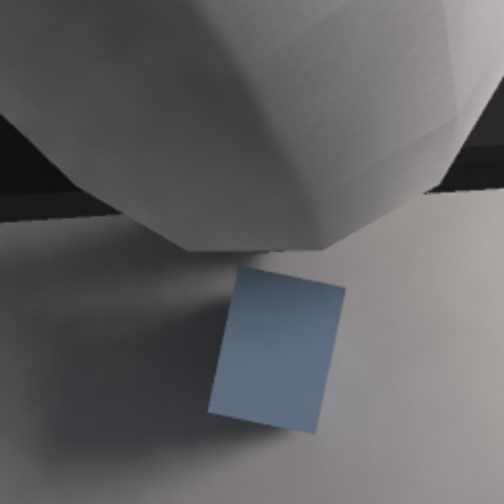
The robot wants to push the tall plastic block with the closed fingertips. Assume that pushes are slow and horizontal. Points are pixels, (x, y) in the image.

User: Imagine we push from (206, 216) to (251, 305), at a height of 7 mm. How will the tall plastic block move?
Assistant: It slides along with almost no turn.
